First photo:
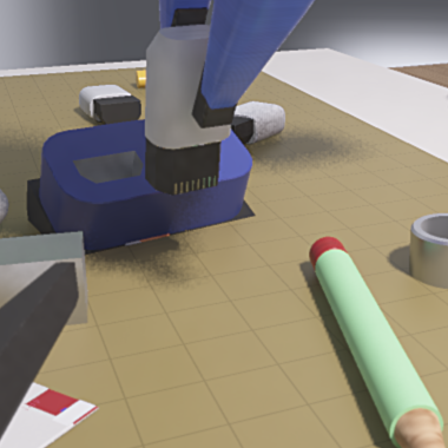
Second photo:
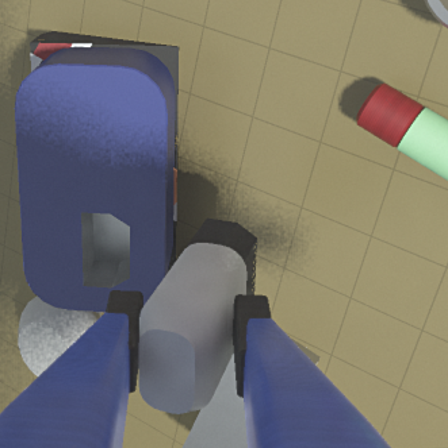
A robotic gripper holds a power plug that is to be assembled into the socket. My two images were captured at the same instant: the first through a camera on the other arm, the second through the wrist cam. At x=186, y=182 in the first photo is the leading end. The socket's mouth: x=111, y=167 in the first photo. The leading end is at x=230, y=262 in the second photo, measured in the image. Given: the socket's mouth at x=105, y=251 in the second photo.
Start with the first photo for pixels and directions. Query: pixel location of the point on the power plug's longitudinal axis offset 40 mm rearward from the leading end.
x=191, y=60

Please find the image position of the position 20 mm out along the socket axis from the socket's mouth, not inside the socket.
x=116, y=120

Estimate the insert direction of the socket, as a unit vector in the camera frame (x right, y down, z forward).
[-0.24, 0.76, 0.60]

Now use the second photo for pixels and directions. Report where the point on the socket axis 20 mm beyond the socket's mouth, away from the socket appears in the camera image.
x=92, y=286

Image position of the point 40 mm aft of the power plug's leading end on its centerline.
x=180, y=348

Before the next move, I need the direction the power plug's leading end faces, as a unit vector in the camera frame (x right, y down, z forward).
[0.36, -0.33, 0.87]

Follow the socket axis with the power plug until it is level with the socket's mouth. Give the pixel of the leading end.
x=233, y=228

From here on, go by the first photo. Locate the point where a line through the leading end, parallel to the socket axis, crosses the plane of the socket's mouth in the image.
x=177, y=228

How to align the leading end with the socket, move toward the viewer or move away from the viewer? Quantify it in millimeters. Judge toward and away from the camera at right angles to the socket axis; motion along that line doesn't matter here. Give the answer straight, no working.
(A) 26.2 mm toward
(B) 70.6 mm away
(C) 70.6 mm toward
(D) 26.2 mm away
D

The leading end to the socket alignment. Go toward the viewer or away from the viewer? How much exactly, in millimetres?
Away, 26.2 mm

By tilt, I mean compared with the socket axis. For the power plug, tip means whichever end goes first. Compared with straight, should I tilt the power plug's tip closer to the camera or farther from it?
Farther from the camera.

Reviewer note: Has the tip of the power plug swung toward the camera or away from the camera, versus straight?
The tip has swung 11° toward the camera.

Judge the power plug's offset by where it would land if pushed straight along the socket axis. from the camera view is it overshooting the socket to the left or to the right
to the right

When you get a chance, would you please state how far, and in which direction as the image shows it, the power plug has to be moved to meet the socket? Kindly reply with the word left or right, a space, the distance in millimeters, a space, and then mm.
left 24.5 mm

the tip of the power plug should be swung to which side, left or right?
left

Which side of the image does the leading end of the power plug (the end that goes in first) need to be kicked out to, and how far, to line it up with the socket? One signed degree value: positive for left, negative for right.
7°

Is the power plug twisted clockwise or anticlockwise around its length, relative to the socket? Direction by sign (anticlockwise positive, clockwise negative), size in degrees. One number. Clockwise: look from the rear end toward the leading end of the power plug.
0

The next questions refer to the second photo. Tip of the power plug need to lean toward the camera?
No

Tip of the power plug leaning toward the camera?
Yes
